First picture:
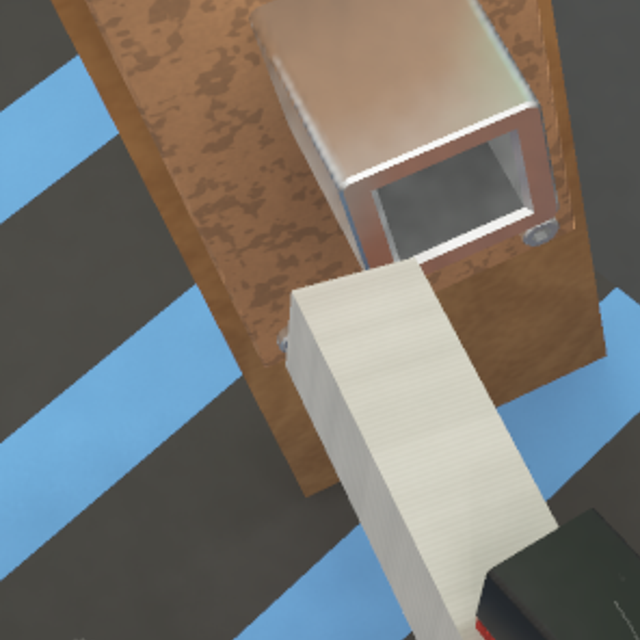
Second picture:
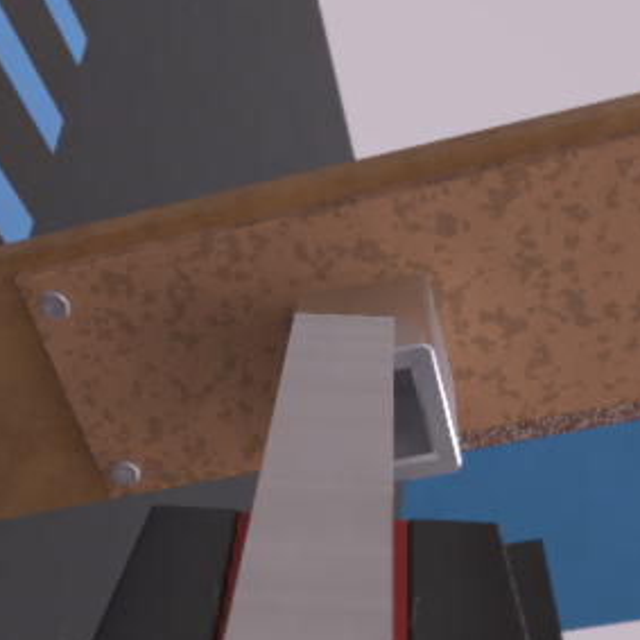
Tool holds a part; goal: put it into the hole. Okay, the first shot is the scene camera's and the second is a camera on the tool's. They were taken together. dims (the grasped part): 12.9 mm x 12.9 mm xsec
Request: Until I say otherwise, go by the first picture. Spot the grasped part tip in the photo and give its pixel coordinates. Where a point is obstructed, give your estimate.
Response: [349, 311]
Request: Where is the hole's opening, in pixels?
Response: [456, 202]
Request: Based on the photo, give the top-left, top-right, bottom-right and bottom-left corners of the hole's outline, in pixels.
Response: [378, 192], [511, 135], [527, 212], [403, 267]
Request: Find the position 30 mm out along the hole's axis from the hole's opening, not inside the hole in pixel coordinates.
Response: [581, 428]
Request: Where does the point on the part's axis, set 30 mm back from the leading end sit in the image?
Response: [471, 553]
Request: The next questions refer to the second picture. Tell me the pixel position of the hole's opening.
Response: [372, 423]
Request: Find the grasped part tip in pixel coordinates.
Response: [343, 358]
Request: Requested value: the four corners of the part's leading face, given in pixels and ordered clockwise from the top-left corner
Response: [295, 313], [394, 317], [390, 402], [295, 398]
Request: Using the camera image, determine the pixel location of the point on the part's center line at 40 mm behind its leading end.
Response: [322, 558]
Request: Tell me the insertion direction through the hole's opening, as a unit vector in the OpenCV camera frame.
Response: [0.07, -0.45, 0.89]
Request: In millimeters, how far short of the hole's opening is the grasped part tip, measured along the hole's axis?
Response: 6.8 mm
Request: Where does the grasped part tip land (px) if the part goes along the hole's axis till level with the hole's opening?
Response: [345, 335]
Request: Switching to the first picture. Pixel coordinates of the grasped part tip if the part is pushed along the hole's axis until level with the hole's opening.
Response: [324, 261]
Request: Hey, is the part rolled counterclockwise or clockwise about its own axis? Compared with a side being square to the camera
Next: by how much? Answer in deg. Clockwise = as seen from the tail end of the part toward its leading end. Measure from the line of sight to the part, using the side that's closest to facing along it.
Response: Clockwise, 18.7°
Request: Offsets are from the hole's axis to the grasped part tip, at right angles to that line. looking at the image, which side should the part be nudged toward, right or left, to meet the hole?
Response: right
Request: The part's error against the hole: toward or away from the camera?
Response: Toward
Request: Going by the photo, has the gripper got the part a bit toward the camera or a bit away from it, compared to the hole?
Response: A bit toward the camera, 1.2 mm.
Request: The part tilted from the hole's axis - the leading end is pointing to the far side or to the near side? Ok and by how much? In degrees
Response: 0.0°
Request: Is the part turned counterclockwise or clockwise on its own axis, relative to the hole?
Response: Clockwise
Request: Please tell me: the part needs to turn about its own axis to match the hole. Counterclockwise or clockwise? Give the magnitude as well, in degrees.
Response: Counterclockwise, 15.8°
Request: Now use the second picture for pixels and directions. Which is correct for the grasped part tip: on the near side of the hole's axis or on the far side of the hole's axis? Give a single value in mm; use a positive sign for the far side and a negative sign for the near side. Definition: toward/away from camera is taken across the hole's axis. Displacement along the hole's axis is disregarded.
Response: -14.0
